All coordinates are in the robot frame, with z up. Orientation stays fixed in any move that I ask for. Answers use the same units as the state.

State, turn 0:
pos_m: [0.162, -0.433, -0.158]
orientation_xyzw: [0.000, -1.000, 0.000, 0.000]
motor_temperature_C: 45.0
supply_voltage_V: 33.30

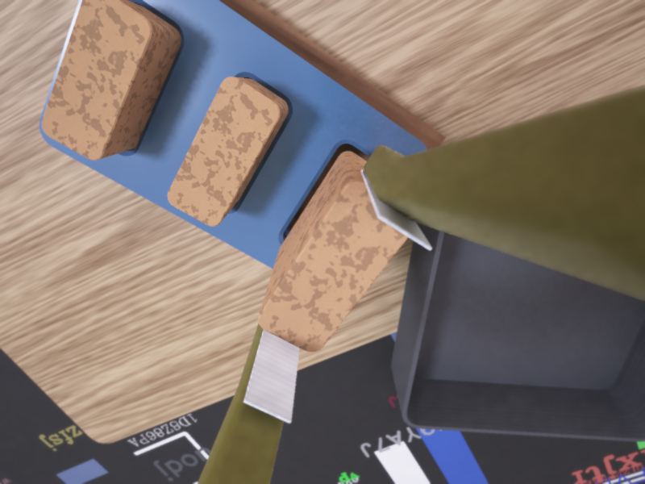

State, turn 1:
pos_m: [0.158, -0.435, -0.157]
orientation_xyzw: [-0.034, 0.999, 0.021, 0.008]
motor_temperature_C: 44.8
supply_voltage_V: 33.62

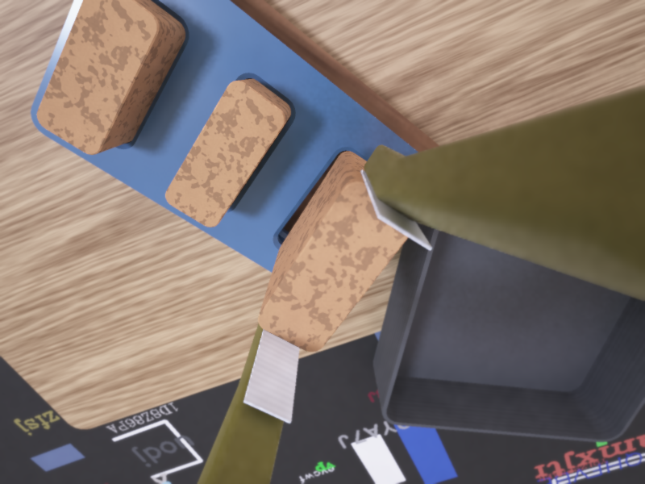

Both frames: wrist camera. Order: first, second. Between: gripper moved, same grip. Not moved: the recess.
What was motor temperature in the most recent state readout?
44.8 C

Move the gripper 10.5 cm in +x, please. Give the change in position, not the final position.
[0.105, 0.000, 0.000]
